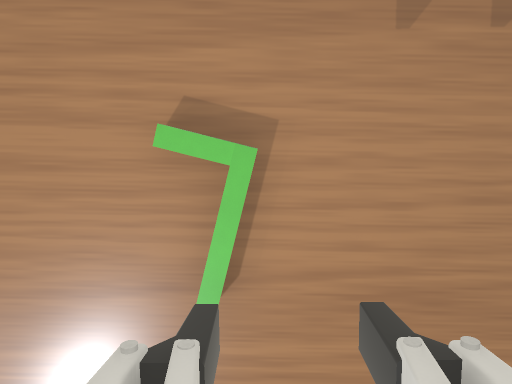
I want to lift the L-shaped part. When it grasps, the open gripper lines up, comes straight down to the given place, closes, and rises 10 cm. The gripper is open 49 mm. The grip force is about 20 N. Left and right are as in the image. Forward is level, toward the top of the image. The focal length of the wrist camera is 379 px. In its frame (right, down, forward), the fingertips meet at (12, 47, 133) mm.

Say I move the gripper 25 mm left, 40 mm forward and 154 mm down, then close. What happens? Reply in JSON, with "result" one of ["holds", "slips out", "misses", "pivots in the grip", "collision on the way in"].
{"result": "holds"}

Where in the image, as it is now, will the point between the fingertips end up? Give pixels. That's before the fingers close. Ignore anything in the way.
(239, 176)

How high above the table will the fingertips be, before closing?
12 mm
